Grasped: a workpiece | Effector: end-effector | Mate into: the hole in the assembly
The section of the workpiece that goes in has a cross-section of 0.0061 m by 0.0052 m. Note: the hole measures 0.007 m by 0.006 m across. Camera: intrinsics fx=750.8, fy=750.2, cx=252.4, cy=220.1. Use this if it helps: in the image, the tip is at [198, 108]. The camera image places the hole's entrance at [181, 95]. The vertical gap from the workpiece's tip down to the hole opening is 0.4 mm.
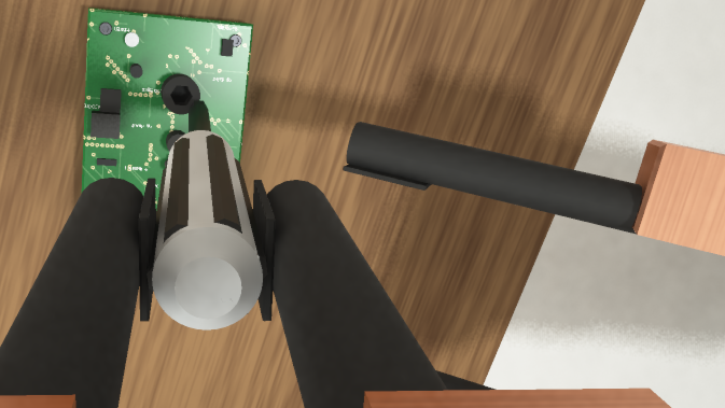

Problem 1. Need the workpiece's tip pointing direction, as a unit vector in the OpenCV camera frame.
[-0.08, -0.30, 0.95]
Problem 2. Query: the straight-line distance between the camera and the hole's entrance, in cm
23.8 cm
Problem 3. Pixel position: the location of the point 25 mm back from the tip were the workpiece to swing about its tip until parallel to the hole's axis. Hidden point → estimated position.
[208, 122]
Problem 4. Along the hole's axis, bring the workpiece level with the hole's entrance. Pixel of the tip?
[198, 108]
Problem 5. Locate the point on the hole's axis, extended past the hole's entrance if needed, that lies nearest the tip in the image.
[181, 95]
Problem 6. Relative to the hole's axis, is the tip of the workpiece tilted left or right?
right
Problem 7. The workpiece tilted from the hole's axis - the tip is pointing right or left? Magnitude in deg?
6° right
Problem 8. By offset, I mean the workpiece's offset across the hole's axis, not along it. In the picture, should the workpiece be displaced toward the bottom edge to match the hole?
No
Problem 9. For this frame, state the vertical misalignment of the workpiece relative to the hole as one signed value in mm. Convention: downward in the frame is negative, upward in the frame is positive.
-4.2 mm
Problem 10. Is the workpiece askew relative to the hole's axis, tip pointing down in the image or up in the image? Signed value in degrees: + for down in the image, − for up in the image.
0
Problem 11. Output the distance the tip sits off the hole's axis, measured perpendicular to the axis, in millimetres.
6.6
